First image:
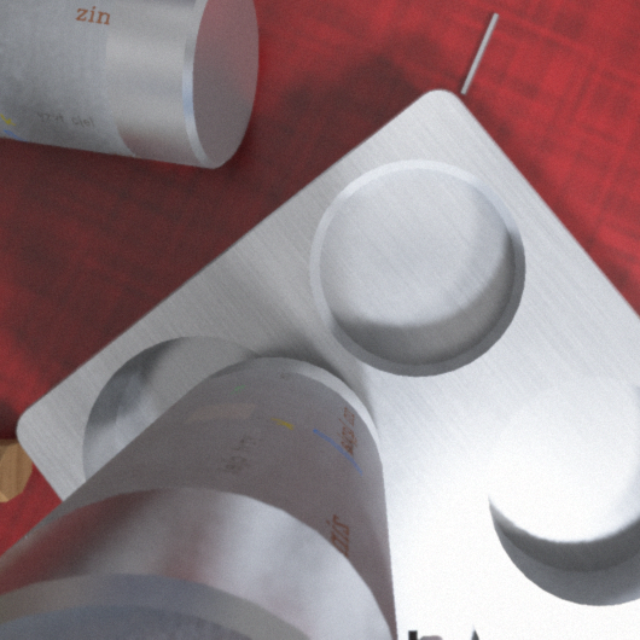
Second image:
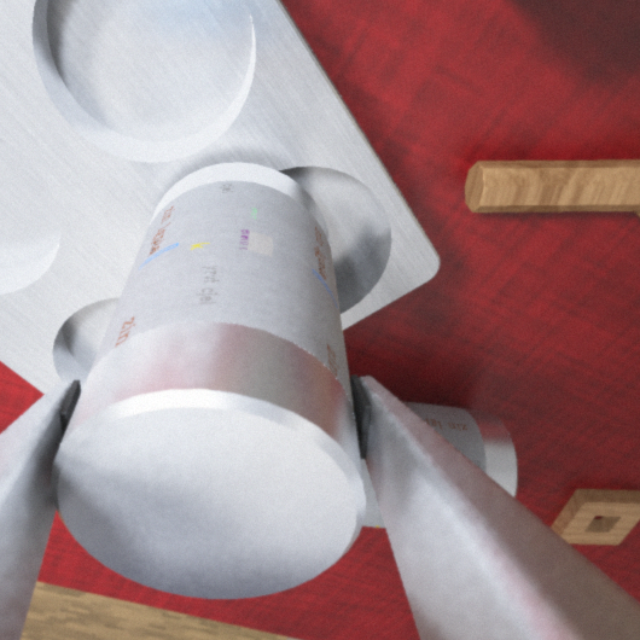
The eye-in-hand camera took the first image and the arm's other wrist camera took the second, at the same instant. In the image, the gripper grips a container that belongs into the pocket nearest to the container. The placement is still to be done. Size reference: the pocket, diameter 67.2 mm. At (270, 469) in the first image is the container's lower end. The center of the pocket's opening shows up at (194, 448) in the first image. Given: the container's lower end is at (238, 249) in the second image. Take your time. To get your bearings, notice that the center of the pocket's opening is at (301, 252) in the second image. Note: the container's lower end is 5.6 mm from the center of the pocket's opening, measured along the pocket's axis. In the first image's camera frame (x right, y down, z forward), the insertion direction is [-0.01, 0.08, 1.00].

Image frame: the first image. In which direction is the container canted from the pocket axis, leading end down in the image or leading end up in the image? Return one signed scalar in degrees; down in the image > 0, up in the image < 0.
-1
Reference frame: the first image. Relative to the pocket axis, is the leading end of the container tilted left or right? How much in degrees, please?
Left, 5°
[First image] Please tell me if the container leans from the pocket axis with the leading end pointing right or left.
Left
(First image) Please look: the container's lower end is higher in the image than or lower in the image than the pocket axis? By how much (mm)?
Lower, 4.2 mm
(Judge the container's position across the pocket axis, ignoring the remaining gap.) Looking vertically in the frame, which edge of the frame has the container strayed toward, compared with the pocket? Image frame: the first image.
The bottom edge
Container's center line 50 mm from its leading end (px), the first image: (233, 560)
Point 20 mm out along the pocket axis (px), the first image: (167, 472)
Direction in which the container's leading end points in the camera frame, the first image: [-0.10, 0.06, 0.99]
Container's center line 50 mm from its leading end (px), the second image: (228, 328)
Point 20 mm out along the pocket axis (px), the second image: (307, 281)
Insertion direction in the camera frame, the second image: [-0.02, -0.62, 0.78]
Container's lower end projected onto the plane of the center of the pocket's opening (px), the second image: (238, 242)
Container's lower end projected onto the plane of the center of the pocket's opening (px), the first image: (274, 462)
